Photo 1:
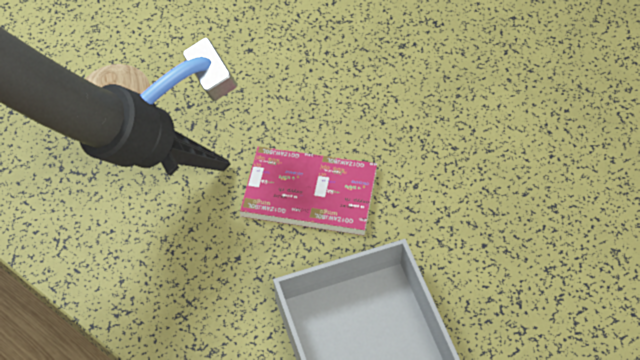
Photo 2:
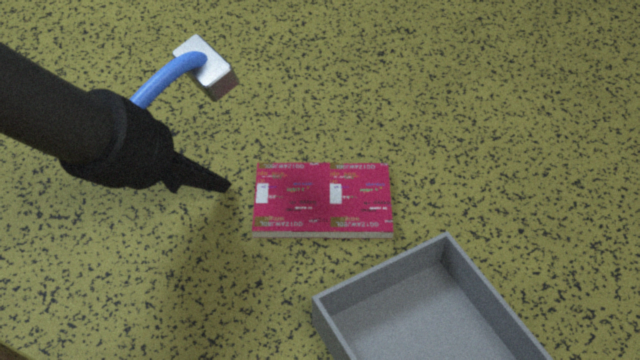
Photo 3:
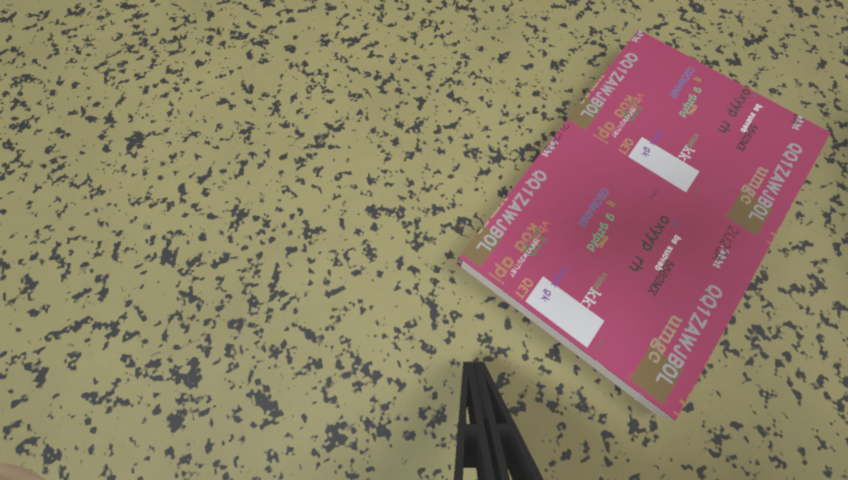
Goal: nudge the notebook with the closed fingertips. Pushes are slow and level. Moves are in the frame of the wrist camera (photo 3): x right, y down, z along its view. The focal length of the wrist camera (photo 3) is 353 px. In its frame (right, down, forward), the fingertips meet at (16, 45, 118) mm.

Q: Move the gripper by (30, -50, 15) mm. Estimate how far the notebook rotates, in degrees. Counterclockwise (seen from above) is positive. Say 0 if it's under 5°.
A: -12

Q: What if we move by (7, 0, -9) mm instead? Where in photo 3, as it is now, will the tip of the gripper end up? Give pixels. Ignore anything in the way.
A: (500, 387)
